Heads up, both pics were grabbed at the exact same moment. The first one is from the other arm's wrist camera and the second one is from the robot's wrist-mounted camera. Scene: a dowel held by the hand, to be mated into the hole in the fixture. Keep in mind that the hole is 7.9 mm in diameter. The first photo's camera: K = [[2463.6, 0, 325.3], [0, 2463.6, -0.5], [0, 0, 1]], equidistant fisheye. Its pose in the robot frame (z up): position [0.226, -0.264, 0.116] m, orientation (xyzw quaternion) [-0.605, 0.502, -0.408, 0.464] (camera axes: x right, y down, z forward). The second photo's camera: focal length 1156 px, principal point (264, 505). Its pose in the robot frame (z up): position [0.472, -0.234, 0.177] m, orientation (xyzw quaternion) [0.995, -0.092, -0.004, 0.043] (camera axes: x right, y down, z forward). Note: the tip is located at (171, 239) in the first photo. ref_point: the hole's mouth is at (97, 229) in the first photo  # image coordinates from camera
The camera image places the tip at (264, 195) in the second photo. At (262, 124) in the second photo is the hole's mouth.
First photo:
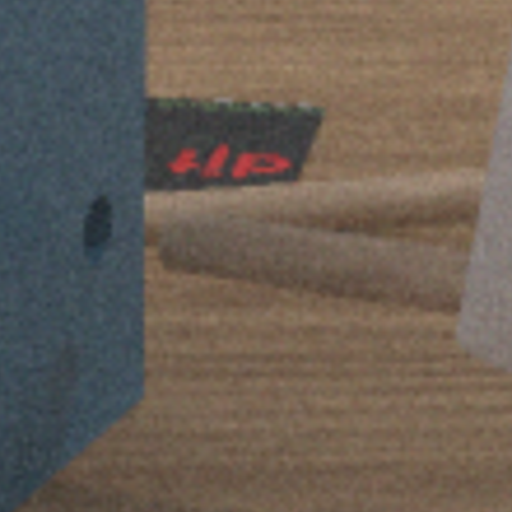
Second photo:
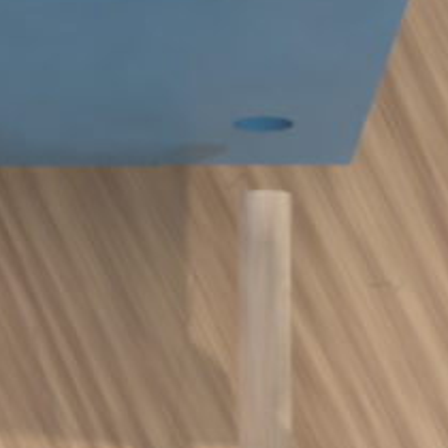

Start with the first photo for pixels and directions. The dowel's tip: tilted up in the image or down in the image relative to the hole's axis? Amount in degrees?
0°
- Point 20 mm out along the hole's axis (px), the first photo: (265, 255)
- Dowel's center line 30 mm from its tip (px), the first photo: (431, 278)
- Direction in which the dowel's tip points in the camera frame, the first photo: [-0.94, -0.11, 0.32]
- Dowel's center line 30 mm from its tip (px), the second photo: (264, 430)
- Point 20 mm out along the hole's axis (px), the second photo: (263, 283)
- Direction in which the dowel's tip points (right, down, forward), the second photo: [0.00, -1.00, -0.09]
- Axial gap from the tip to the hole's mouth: 8.8 mm
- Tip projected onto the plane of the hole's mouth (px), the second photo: (264, 124)
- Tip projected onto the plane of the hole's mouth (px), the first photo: (98, 228)
